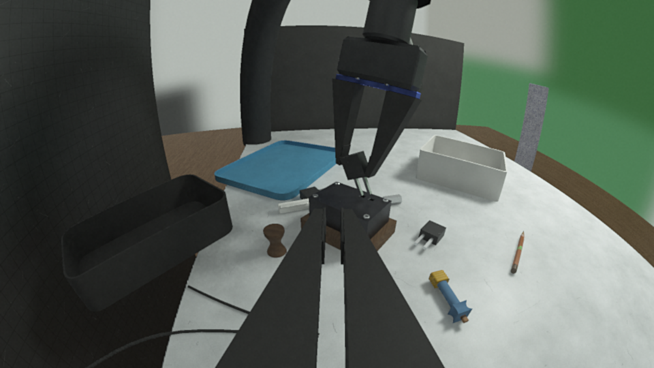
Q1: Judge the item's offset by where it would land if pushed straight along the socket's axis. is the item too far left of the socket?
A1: yes
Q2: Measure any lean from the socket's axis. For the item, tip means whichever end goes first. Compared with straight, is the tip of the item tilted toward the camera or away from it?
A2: The tip is tilted 13° toward the camera.
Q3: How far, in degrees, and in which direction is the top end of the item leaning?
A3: 23° to the left
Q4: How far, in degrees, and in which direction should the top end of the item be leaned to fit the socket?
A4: 23° to the right
